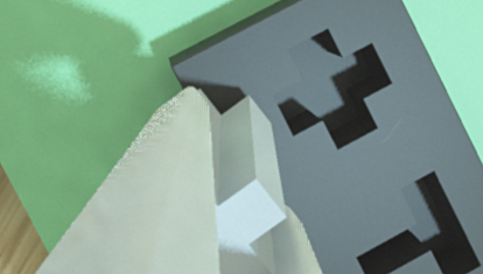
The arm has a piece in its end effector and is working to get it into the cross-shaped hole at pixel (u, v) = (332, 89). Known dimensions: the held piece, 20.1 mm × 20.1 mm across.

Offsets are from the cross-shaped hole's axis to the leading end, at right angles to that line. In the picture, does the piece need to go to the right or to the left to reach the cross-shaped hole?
It needs to go to the right.

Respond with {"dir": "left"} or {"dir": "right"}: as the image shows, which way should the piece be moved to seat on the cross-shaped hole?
{"dir": "right"}

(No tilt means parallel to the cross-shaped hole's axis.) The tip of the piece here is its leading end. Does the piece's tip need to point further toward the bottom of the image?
Yes

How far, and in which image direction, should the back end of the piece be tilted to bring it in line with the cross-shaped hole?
6° to the right

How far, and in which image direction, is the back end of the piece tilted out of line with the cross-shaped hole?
6° to the left

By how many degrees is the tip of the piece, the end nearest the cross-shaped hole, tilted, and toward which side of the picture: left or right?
6° to the right

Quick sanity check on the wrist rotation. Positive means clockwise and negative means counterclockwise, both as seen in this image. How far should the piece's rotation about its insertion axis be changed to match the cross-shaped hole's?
11°

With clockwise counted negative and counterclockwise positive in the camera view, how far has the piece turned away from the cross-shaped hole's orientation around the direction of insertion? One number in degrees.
+11°

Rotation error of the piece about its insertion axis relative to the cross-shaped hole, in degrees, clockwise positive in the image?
-11

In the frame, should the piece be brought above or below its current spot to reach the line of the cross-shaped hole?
Above

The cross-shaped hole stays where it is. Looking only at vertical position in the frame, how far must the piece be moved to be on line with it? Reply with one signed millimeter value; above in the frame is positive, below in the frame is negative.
+8.9 mm

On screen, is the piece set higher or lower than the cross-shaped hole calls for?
lower
